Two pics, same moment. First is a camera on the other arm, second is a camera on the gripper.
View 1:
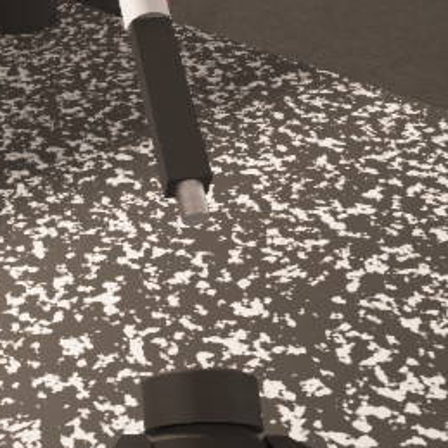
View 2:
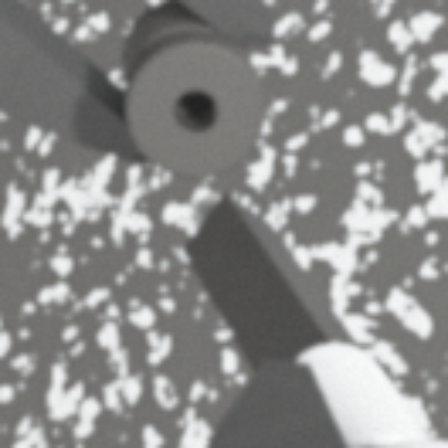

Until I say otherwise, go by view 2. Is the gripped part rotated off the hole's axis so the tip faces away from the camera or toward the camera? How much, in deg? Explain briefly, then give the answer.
Tip at (212, 215)
30 mm back along its center line: (306, 358)
If it were straight, that would be at (238, 357)
The difference has a component of 12.9 px away from the camera
At about 13.29 px/mm, that's 12.9 / 13.29 = 1.0 mm
Its tail end leans asin(1.0 / 30) = 2° that way, so its tip points toward the camera
So: 2° toward
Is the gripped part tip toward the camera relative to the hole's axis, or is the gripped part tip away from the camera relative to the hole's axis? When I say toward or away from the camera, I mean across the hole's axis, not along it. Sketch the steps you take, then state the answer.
View 2: tip at (212, 215), hole at (195, 112)
View 1: tip at (196, 219), hole at (198, 379)
Let g be the gap along the axis, d the offset away from view 2's camera, and s the offset to the right in view 2
s ≈ -0.2 mm
In view 2 it looks 9.2 mm out along the axis: 0.28 g + 0.96 d = 9.2
In view 1 it looks 21.7 mm out along the axis: 0.98 g - 0.17 d - 0.11 s = 21.7
Solving: g = 22.6 mm, d = 3.0 mm
So: Away
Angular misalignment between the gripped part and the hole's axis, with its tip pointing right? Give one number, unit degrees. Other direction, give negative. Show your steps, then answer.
Tip at (212, 215)
30 mm back along its center line: (306, 358)
If it were straight, that would be at (238, 357)
The difference has a component of 66.7 px right
At about 13.98 px/mm, that's 66.7 / 13.98 = 4.8 mm
Its tail end leans asin(4.8 / 30) = 9° that way, so its tip points left
So: -9
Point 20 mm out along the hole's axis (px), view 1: (184, 232)
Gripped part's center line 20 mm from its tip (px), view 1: (168, 106)
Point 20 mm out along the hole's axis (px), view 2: (207, 174)
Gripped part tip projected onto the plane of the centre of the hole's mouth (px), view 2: (198, 139)
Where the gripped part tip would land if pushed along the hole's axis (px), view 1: (213, 383)
